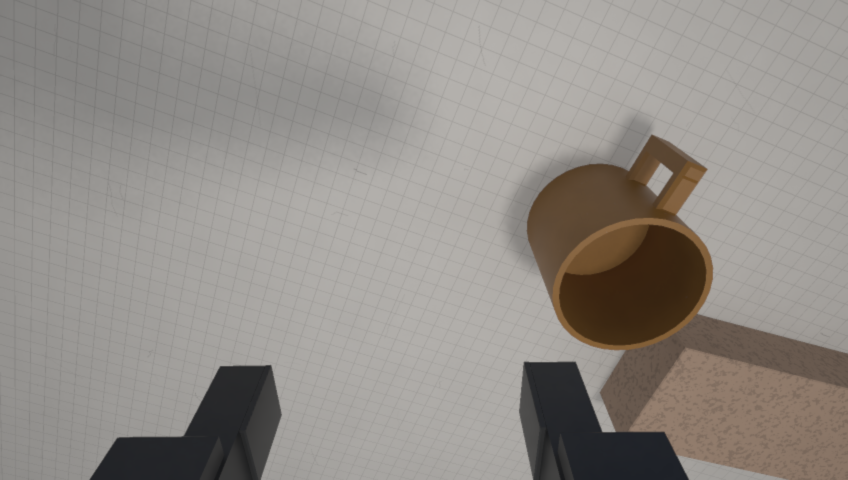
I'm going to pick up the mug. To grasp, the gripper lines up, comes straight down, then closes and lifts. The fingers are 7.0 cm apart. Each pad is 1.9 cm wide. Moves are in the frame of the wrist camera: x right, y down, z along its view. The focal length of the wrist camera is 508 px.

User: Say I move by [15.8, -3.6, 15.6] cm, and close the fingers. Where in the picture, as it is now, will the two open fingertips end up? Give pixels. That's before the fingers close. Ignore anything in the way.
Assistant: [618, 252] and [736, 250]

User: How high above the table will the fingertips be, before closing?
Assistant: 4.4 cm

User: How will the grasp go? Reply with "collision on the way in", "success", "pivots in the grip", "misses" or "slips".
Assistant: success
